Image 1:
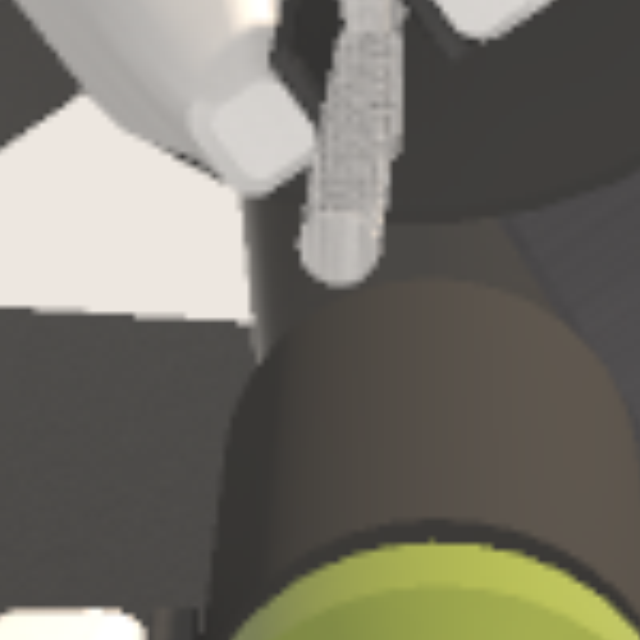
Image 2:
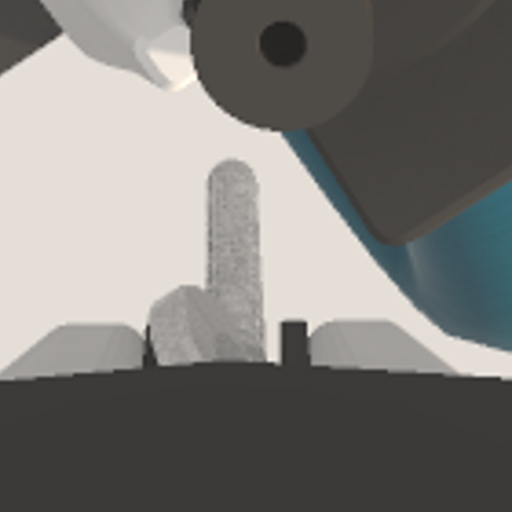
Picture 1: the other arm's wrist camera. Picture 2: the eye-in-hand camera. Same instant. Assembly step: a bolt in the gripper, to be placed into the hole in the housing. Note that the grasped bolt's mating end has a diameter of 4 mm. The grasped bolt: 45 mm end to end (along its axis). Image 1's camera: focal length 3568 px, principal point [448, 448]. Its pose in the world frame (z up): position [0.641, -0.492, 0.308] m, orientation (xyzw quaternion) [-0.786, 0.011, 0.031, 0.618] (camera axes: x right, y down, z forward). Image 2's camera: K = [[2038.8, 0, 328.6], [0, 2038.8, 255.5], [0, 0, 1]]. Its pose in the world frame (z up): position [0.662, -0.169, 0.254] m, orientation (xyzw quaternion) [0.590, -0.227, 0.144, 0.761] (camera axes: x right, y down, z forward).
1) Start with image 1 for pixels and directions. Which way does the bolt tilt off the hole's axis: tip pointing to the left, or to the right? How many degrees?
2° left
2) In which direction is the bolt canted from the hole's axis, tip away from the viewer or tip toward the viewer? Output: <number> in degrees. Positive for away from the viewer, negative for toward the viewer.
1
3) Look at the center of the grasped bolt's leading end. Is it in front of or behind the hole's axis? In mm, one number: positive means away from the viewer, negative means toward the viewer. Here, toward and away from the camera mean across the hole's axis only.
0.5
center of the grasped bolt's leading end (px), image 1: [339, 249]
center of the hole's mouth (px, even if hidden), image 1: [430, 473]
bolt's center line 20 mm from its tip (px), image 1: [359, 120]
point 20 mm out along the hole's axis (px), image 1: [426, 303]
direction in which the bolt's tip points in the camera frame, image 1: [-0.02, 0.40, -0.92]
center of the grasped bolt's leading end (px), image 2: [231, 181]
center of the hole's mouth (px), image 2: [282, 45]
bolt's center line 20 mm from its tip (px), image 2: [233, 284]
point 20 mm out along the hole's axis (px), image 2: [279, 119]
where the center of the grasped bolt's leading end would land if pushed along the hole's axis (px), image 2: [242, 66]
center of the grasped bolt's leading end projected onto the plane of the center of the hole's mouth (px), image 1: [328, 484]
